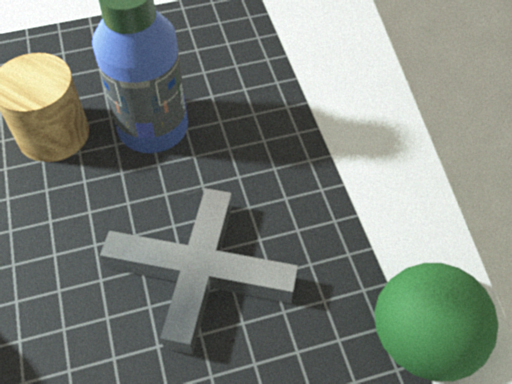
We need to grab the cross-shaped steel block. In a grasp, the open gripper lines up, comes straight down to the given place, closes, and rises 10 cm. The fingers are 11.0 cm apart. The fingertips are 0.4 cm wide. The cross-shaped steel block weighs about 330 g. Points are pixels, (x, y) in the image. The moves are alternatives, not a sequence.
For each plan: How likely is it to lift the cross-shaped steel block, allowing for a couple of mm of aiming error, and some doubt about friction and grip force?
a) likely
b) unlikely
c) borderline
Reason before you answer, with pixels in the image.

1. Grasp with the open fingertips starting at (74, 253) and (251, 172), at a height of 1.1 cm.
Way in: clear.
The fingers overlap it by 0.4 cm from their tips.
They only catch its edge, so the first finger pushes it aside.
Answer: b

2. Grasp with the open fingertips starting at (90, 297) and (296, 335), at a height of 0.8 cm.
Way in: clear.
The fingers overlap it by 0.8 cm from their tips.
Width at the pads: 1.4 cm
Once gripped, the pads press on it head-on.
Weight: about 330 g
Center of mass: (199, 266), 2.9 cm horizontally from the middle of where it's gripped
The pads can hold that.
Answer: a
